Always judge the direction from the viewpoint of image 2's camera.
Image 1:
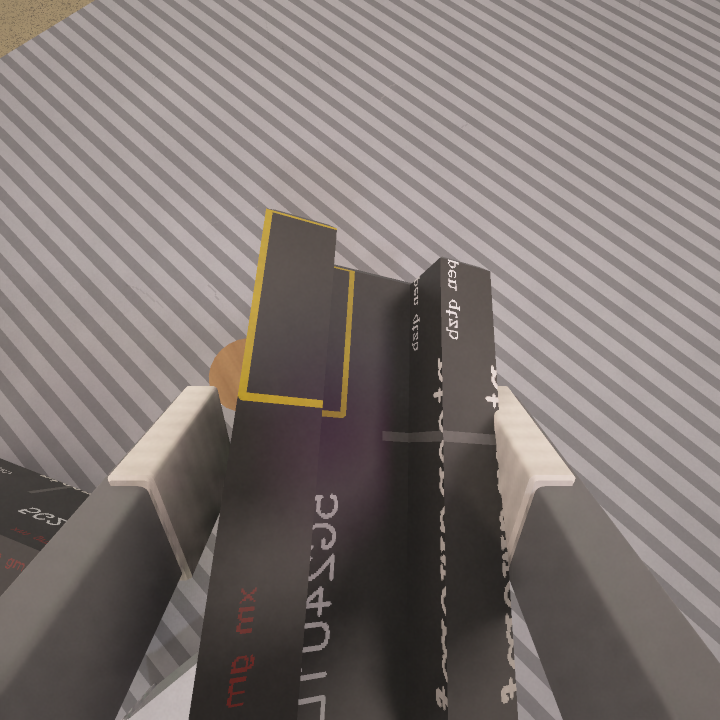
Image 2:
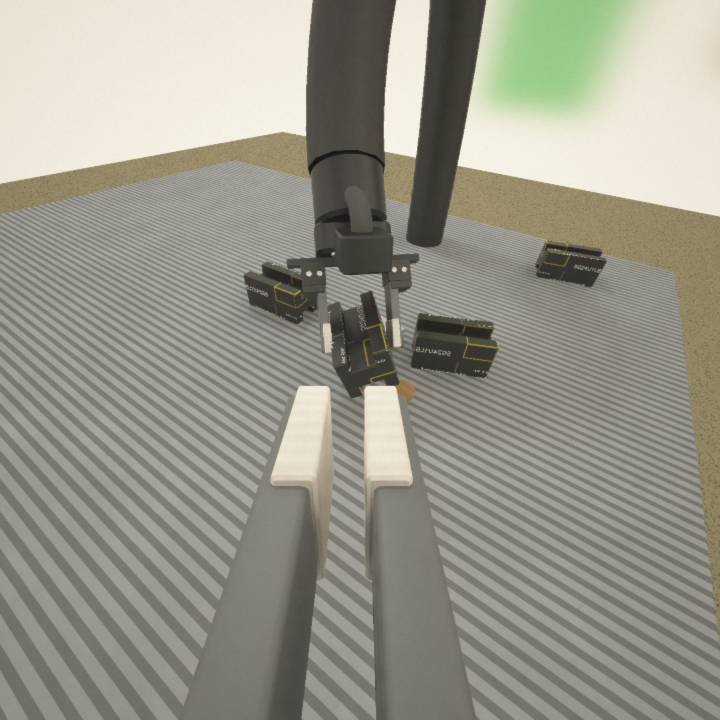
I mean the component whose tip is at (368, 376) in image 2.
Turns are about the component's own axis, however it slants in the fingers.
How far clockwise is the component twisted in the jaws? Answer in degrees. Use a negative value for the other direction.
-20.4
